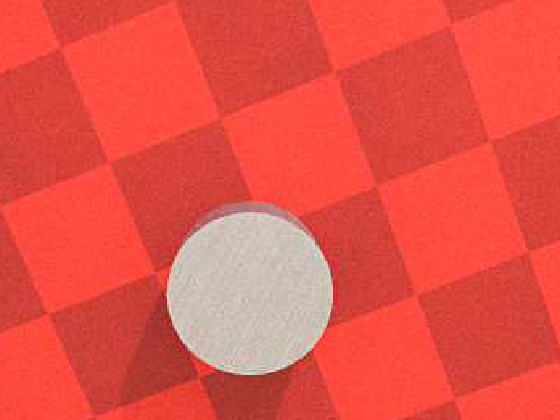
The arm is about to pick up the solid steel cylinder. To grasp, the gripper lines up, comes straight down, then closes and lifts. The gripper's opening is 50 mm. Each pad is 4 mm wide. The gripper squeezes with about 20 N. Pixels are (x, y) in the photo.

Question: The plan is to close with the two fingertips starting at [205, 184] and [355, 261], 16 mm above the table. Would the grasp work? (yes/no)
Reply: no
